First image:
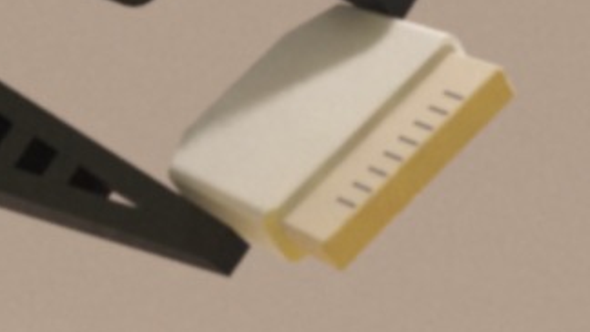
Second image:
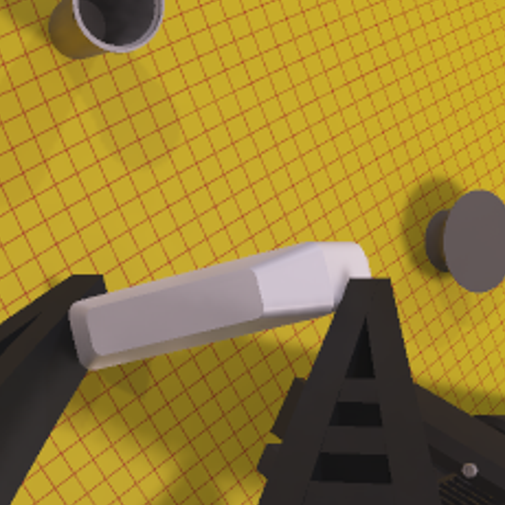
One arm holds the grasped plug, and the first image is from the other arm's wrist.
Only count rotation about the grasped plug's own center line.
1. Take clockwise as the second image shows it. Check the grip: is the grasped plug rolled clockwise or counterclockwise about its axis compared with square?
Counterclockwise

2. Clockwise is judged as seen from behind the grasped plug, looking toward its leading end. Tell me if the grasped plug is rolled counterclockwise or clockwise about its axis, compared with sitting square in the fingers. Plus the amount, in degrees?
14 degrees counterclockwise

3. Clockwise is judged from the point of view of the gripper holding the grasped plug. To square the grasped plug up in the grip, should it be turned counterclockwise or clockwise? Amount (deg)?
14 degrees clockwise
